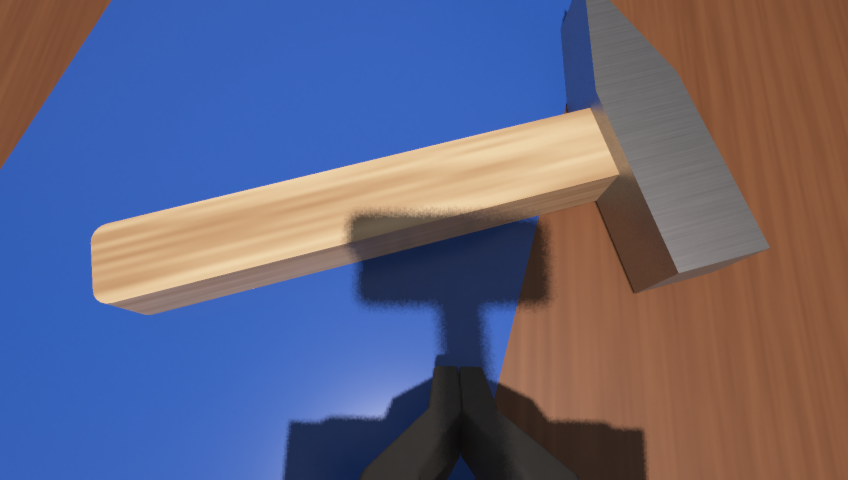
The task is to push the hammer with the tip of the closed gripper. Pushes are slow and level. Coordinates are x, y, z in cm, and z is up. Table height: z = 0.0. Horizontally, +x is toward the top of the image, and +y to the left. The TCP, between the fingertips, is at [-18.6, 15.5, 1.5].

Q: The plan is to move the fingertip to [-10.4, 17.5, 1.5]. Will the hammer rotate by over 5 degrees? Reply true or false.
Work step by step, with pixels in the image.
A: The push goes from [457, 389] to [395, 154].
In the image, it goes mostly up.
The center of mass is at [615, 156].
The push's line passes left of the center of mass.
Pushing up, left of the center of mass, turns it clockwise.
Answer: true

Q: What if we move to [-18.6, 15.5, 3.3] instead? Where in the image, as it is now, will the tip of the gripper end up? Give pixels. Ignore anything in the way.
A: [462, 389]
